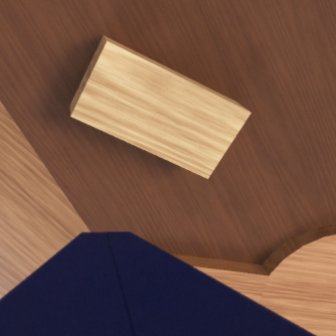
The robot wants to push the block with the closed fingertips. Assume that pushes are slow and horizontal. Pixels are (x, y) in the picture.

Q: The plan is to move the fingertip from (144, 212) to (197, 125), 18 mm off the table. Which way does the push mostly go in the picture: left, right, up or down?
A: up

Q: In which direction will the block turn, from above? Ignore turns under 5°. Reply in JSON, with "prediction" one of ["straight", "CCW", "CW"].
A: {"prediction": "CCW"}
